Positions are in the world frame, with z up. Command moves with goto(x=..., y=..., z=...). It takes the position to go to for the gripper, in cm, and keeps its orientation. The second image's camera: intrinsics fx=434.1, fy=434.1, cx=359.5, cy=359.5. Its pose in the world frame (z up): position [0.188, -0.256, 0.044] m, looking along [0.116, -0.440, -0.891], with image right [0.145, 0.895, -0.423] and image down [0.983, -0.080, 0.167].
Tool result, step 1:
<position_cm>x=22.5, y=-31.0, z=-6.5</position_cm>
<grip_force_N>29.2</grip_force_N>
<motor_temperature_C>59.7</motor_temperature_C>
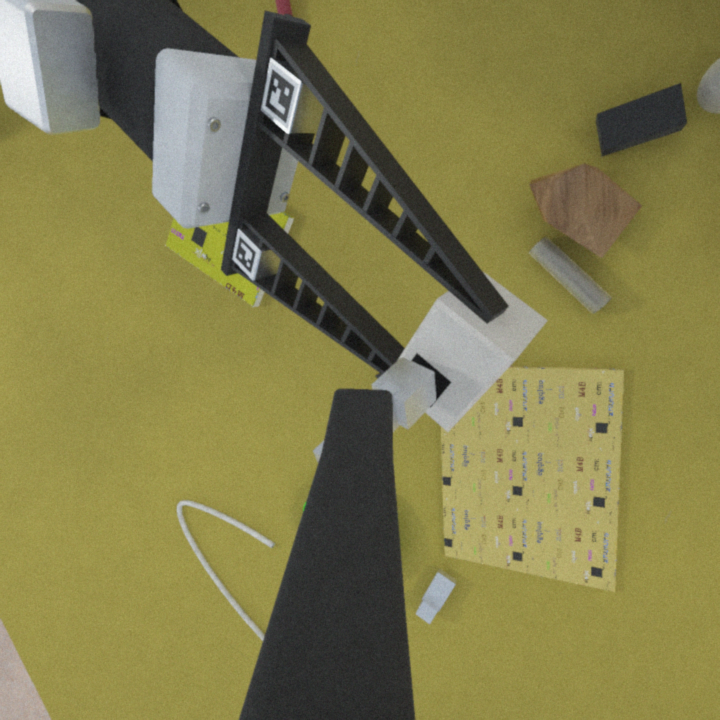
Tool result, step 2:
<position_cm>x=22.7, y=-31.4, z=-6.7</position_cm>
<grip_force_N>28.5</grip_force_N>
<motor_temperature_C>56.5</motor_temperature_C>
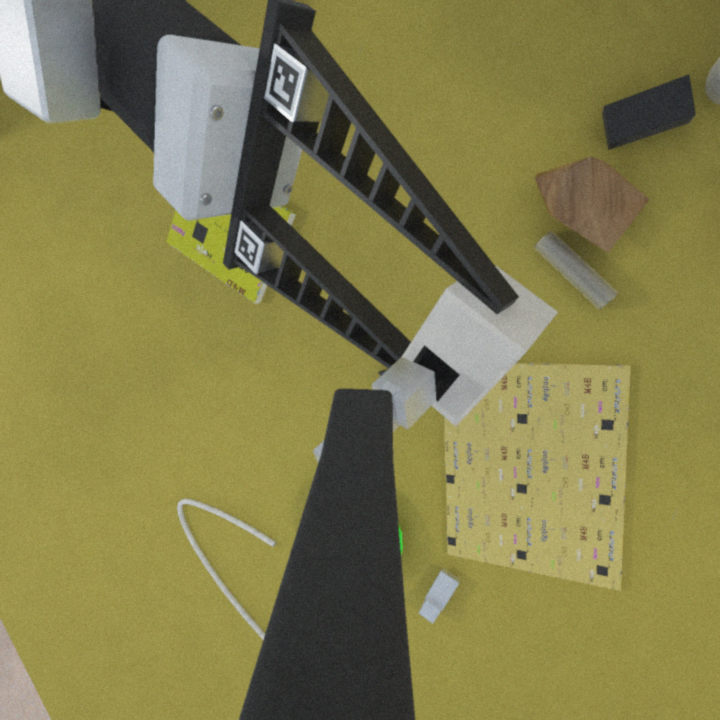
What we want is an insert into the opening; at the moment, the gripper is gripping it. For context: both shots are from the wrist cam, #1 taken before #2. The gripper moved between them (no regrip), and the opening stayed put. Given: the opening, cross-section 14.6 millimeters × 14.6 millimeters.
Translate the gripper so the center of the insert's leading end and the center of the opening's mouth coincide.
goto(x=22.6, y=-31.1, z=-6.9)
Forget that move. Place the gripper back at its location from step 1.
goto(x=22.5, y=-31.0, z=-6.5)
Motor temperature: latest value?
56.5 C
